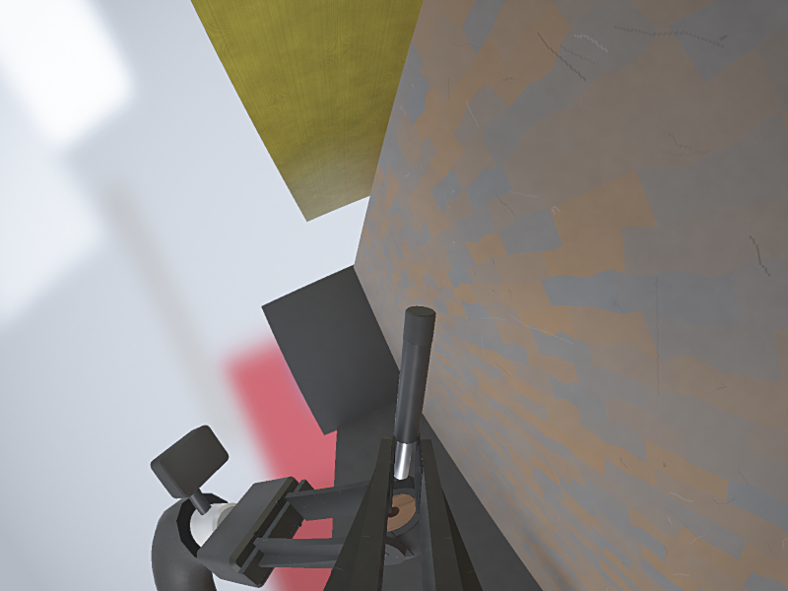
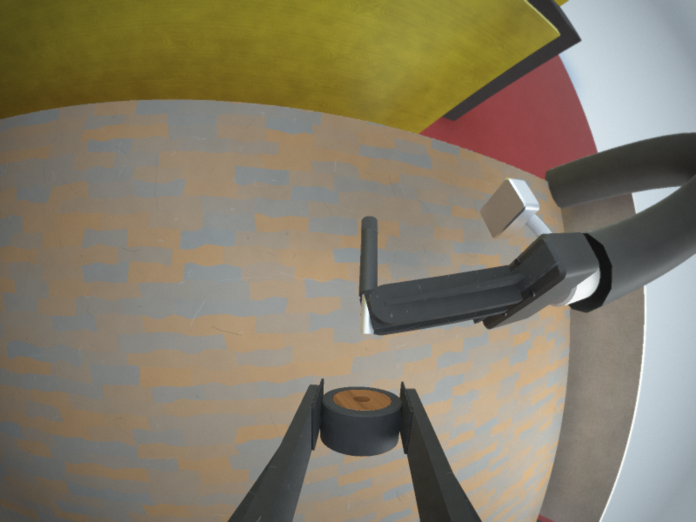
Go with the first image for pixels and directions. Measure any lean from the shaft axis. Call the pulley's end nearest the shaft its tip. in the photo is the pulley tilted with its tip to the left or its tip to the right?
left
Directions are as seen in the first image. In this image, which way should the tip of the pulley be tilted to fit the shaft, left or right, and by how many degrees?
Right, 30 degrees
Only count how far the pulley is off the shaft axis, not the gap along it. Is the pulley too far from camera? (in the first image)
Yes
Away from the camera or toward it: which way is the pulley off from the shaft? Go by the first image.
away
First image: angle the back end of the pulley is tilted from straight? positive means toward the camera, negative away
+4°
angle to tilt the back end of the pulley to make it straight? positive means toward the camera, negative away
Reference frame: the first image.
-4°
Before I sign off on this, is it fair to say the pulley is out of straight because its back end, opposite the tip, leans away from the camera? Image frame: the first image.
No
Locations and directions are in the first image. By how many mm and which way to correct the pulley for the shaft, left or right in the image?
1.4 mm right
